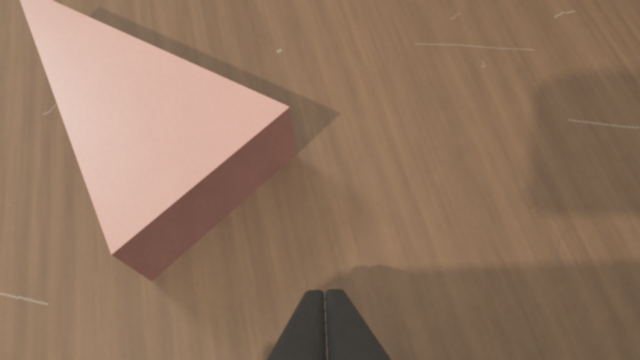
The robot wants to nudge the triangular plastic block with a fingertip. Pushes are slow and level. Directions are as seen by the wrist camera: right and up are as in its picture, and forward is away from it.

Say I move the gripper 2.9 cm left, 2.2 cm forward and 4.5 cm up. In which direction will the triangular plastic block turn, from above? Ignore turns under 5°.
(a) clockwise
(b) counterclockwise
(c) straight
b

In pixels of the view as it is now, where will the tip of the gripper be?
(223, 122)

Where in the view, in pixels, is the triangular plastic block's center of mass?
(149, 127)

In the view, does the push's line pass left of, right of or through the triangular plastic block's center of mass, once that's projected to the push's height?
Right of it

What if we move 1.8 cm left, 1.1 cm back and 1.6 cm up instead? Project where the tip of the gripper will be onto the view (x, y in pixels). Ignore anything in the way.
(241, 236)
